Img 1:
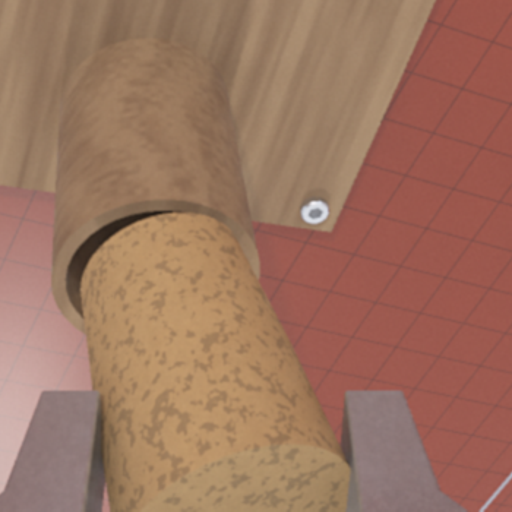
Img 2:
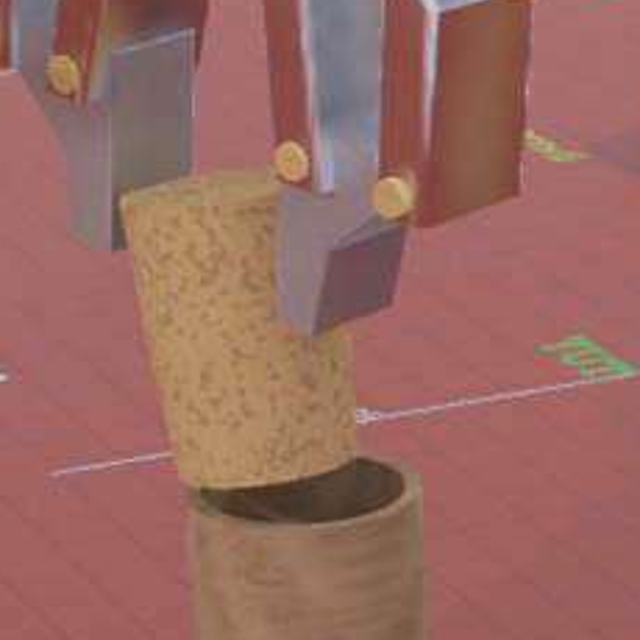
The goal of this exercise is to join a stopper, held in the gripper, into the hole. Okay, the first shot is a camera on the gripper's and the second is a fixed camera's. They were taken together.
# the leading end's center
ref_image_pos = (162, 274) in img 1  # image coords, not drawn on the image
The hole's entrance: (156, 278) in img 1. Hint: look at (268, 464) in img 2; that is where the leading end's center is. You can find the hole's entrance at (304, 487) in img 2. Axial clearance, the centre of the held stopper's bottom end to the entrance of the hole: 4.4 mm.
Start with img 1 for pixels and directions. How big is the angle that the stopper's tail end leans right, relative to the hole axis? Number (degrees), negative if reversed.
10

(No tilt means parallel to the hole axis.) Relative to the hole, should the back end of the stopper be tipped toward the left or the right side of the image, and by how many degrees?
Toward the left side, 10 degrees

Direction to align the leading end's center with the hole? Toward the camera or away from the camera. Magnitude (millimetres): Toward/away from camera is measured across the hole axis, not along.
away, 5.3 mm

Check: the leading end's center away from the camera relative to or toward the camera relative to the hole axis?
toward
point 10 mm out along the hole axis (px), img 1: (160, 337)
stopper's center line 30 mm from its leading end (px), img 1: (227, 485)
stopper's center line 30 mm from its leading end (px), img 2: (232, 224)
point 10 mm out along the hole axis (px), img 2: (301, 411)
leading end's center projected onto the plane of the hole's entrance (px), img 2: (269, 498)
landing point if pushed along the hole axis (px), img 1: (160, 250)

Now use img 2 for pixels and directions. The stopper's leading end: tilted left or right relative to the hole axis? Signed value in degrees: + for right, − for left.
6

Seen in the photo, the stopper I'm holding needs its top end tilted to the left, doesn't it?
No
